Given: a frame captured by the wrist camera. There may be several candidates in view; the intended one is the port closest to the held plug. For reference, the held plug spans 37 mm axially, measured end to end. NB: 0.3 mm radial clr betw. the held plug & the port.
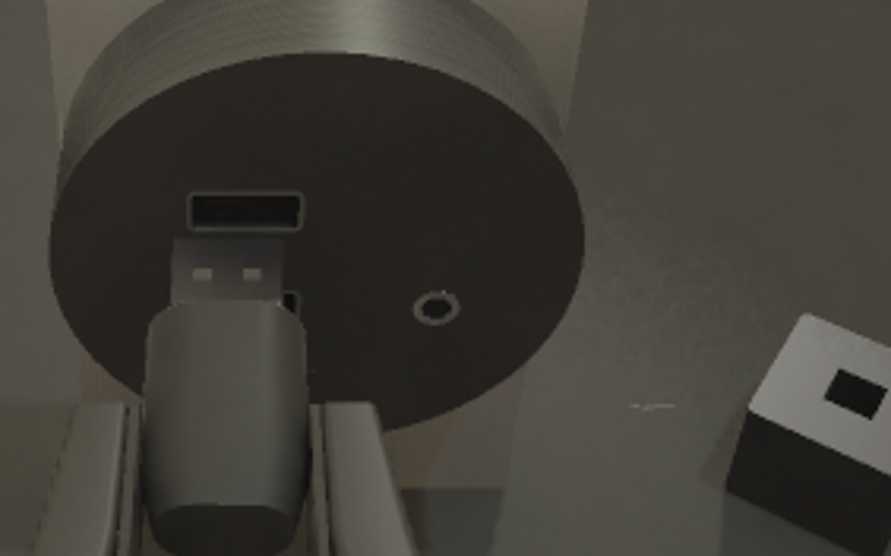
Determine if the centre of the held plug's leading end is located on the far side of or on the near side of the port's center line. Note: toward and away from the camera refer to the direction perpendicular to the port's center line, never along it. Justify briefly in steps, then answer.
Leading end at (227, 252), port at (245, 211)
Gap along the axis ≈ 10.0 mm
Pushed straight in, it lands at (228, 192)
Its miss has a component of 19.3 px to the near side
Scale that way ≈ 6.43 px/mm
Offset = 19.3 / 6.43 = 3.0 mm
So: Near side
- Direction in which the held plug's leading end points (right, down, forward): [0.01, -0.63, 0.77]
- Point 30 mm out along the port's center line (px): (246, 409)
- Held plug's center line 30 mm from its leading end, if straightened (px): (226, 468)
